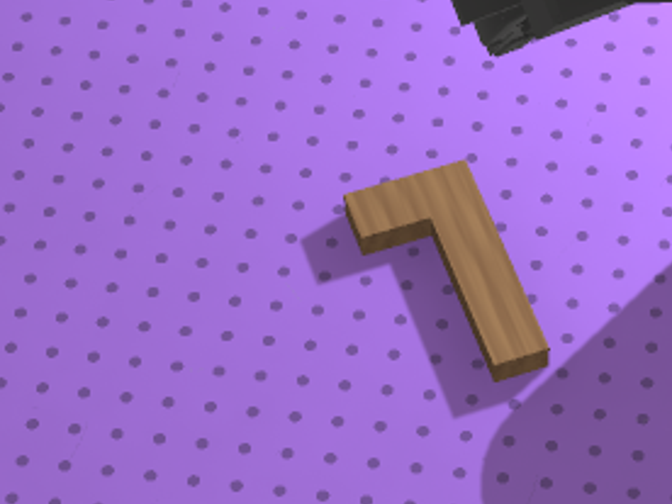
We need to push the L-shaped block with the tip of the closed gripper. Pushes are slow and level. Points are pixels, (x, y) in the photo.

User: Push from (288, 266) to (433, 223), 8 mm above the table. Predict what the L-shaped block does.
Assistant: It slides, and turns clockwise by about 25° (seen from above).
